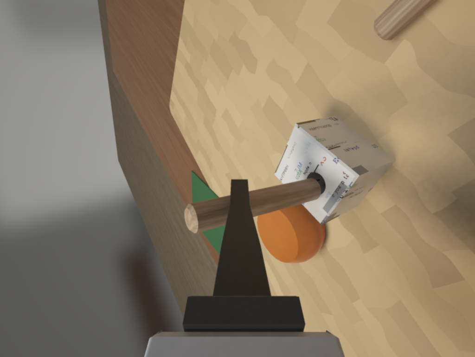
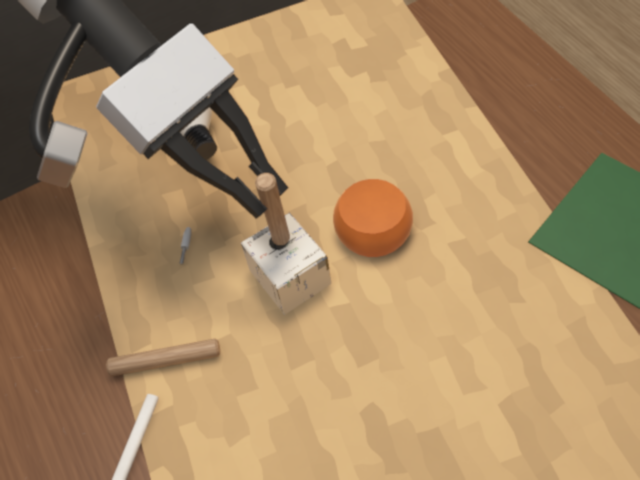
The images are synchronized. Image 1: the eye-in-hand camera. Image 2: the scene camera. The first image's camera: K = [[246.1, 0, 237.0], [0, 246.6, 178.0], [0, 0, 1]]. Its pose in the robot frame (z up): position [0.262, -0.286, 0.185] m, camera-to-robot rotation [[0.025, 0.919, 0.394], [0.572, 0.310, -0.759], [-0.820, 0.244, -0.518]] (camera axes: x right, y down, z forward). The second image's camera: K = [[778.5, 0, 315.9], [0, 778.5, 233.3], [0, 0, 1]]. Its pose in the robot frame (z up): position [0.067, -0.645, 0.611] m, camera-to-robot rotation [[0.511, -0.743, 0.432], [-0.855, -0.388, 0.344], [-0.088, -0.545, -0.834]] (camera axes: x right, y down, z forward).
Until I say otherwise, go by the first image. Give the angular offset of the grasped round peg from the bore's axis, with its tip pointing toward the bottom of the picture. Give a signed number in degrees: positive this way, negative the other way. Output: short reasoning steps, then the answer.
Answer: Tip at [314, 188]
50 mm back along its center line: [258, 202]
If it were straight, that would be at [261, 210]
The difference has a component of 8.3 px toward the top of the picture
At about 1.62 px/mm, that's 8.3 / 1.62 = 5.1 mm
Its tail end leans asin(5.1 / 50) = 6° that way, so its tip points toward the bottom of the picture
=> +6
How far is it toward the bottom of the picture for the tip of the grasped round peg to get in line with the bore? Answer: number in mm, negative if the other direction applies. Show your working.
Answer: Tip at [314, 188], bore at [315, 183]
Gap along the axis ≈ 0.8 mm
Pushed straight in, it lands at [314, 188]
Its miss has a component of 4.2 px toward the bottom of the picture
Scale that way ≈ 1.4 px/mm
Offset = 4.2 / 1.4 = 3.0 mm
=> -3.0
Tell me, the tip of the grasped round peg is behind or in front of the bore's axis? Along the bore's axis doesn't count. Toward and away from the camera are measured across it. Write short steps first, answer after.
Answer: The first image: tip at [314, 188], bore at [315, 183]
The second image: tip at [281, 238], bore at [278, 241]
Let g be the gap along the axis, d the offset away from the first image's camera, and s the offset downward in the first image
s ≈ 3.0 mm
In the first image it looks 2.5 mm out along the axis: 0.68 g + 0.74 d - 0.01 s = 2.5
In the second image it looks 3.1 mm across the axis (right is positive): 0.99 d + 0.11 s = 3.1
Solving: g = 0.7 mm, d = 2.8 mm
=> Behind
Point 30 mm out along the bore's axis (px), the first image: [285, 195]
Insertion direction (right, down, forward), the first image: [0.82, -0.24, 0.52]
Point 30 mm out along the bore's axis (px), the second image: [273, 222]
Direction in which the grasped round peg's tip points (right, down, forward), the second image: [0.09, 0.46, 0.89]
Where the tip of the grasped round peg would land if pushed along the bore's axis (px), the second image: [281, 238]
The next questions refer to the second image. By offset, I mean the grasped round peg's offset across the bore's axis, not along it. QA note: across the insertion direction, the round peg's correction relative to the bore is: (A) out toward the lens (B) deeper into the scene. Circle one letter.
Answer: A
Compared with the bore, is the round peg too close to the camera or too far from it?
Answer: Too far
